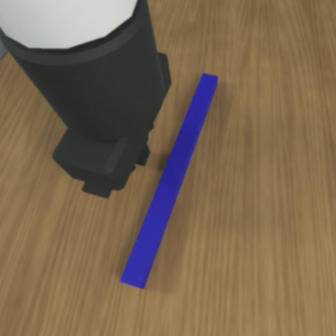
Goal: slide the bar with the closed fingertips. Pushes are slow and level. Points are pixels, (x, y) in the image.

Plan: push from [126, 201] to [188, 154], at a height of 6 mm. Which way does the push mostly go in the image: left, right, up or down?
right

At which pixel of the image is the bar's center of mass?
[177, 164]

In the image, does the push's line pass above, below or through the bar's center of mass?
Through it

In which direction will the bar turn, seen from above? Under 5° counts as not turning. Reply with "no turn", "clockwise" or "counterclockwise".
no turn
